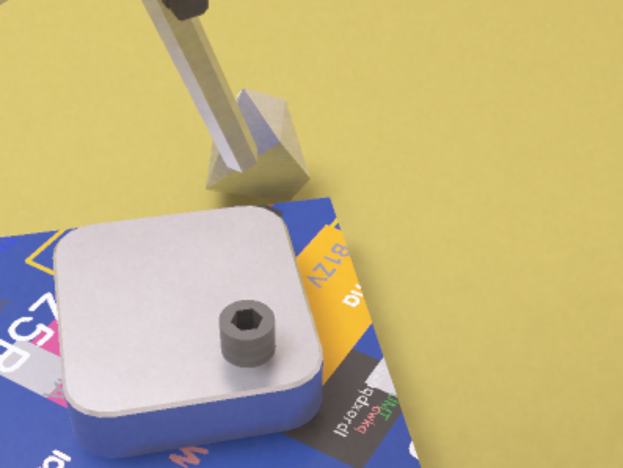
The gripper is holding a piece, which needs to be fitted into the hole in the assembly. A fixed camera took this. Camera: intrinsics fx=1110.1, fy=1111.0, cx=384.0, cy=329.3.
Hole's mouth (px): [246, 319]
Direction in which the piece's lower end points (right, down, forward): [0.12, 0.34, 0.93]
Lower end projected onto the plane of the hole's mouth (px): [250, 320]
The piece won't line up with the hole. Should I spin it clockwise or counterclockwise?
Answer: Spin it 18° clockwise.
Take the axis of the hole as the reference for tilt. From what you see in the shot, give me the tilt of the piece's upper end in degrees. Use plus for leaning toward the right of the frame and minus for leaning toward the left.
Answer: -12°
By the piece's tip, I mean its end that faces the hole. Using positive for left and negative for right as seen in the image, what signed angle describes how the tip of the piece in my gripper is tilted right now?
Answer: -12°
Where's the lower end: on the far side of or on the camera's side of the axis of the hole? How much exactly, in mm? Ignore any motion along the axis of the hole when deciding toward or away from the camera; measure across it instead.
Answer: 0 mm
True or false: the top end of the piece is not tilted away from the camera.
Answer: True
